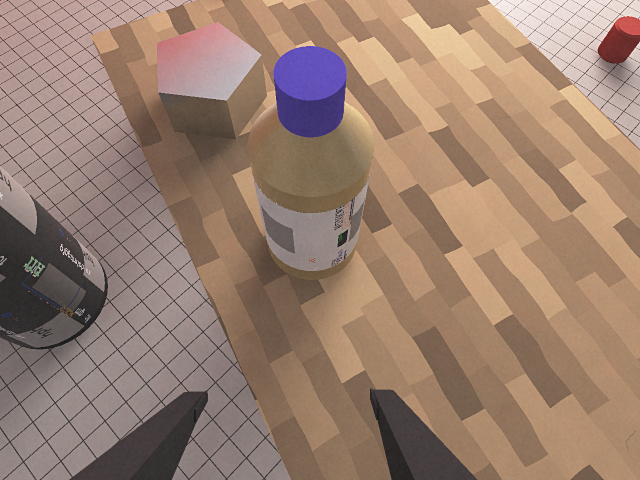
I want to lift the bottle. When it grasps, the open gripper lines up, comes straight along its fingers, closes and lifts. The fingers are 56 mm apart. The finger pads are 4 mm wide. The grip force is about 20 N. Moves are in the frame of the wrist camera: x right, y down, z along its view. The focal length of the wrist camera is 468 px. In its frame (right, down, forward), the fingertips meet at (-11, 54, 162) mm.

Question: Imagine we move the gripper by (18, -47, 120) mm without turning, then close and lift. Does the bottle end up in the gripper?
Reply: No.

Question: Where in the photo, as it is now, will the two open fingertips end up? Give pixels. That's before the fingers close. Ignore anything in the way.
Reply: (285, 250) and (378, 250)

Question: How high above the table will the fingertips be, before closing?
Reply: 20 mm

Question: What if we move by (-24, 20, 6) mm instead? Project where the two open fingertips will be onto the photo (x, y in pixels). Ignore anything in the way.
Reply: (143, 445) and (300, 443)

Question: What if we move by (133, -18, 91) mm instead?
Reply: (494, 307) and (597, 306)
